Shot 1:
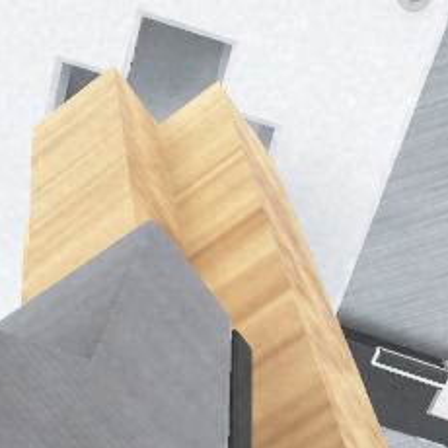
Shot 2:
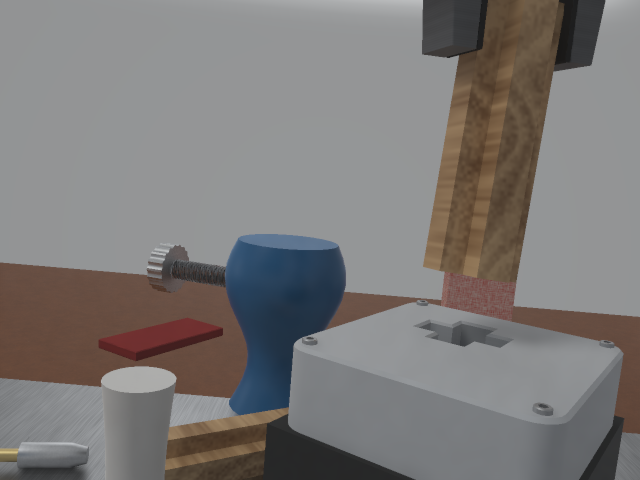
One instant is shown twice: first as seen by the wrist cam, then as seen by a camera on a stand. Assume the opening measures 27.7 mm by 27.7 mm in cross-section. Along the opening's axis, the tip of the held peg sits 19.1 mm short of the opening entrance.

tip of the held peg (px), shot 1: [148, 193]
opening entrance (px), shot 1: [158, 141]
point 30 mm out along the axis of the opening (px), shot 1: [142, 230]
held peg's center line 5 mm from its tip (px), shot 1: [151, 211]
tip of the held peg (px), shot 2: [469, 274]
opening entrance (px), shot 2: [462, 332]
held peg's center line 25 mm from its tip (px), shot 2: [482, 197]
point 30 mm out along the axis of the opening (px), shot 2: [473, 240]
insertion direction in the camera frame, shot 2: [-0.08, 0.99, 0.14]
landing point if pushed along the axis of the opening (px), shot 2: [462, 332]
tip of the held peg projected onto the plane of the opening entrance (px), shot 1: [158, 140]
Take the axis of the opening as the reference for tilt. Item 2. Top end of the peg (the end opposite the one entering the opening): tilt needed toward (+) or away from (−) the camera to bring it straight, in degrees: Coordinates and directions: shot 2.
7°
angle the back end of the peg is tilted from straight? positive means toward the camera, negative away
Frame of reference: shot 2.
-7°
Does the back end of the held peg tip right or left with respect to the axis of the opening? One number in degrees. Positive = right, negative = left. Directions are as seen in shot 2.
3
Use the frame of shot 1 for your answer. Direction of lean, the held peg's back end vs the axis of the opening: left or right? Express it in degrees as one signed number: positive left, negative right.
-8
